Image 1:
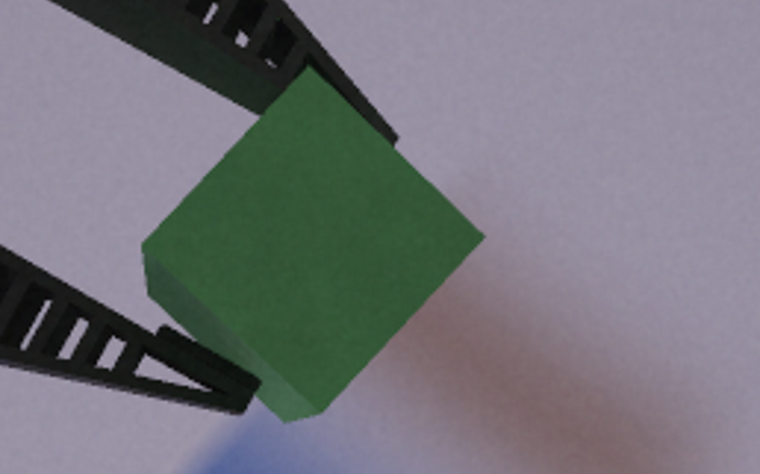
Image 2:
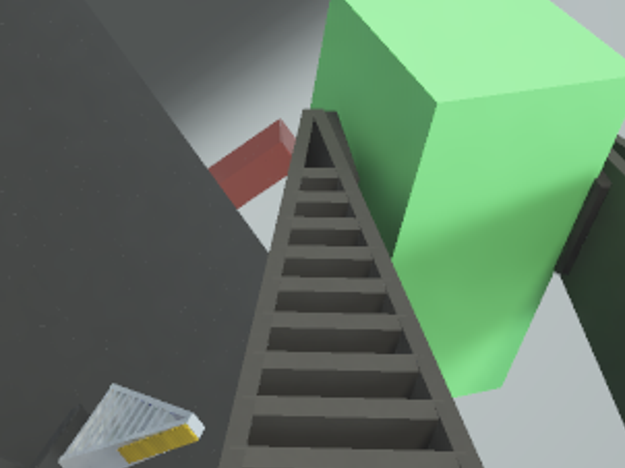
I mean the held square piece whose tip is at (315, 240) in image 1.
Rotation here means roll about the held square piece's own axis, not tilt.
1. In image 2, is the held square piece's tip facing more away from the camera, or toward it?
Away
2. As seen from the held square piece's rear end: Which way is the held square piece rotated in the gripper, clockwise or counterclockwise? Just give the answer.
Counterclockwise
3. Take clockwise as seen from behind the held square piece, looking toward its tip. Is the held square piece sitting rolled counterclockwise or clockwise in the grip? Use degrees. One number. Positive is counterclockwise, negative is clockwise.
14
